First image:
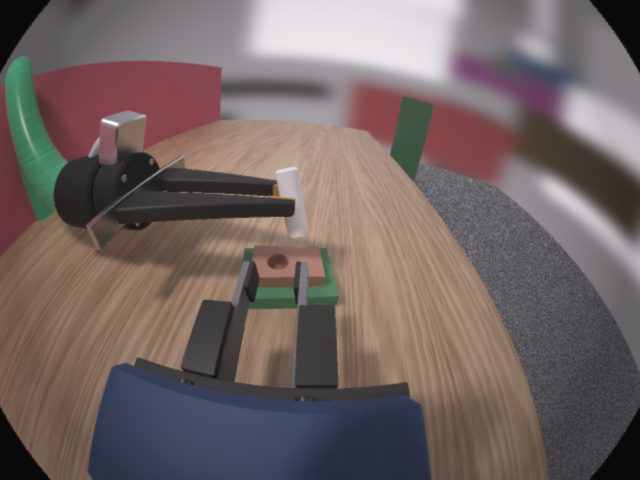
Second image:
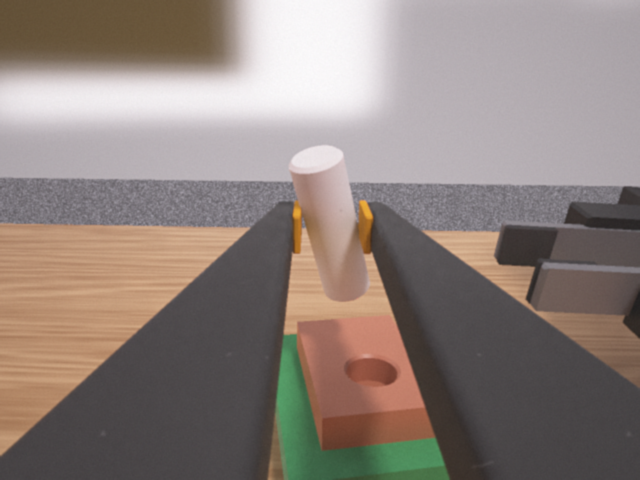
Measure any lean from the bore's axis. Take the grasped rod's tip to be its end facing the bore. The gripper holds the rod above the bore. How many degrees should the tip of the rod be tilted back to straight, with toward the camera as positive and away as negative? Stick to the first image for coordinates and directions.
-15°

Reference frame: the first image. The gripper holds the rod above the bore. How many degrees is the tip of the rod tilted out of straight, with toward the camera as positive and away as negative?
+15°

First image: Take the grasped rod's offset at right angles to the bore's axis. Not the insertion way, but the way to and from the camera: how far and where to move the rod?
5.6 mm closer to the camera

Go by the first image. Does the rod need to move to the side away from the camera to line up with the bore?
No

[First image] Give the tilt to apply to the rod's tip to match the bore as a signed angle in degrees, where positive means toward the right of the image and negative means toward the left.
-13°

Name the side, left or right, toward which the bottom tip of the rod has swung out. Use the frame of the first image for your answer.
right

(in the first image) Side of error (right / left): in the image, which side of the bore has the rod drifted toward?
Right

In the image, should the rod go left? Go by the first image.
Yes

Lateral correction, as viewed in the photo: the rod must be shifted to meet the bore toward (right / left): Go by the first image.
Left
